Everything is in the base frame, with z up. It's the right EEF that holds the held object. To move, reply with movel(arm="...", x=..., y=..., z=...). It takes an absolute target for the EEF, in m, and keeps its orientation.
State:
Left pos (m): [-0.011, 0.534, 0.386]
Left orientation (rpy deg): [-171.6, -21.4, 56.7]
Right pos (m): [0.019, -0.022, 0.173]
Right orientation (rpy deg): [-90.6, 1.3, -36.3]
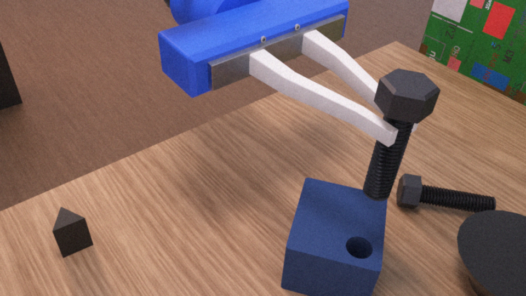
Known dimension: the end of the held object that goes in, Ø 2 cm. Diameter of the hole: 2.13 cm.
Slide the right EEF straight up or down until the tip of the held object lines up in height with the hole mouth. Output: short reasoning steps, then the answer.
Now at [0.019, -0.022, 0.173]
Move by [0.000, 0.000, -0.057]
x: 0.019 + 0.000 = 0.019
y: -0.022 + 0.000 = -0.022
z: 0.173 - 0.057 = 0.116
Answer: movel(arm="right", x=0.019, y=-0.022, z=0.116)
